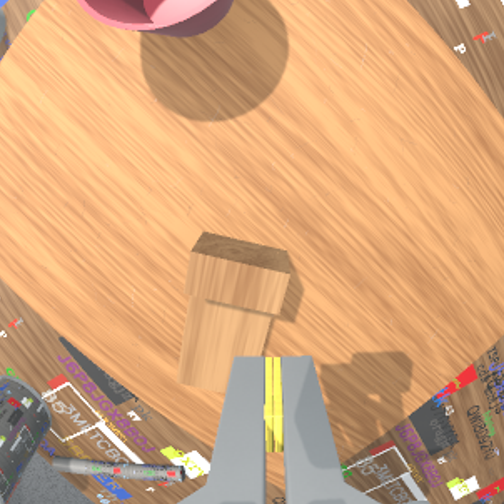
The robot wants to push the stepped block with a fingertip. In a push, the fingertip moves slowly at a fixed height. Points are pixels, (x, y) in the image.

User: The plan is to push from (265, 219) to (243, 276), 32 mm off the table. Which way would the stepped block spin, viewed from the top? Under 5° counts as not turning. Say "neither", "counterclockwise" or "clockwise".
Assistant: neither
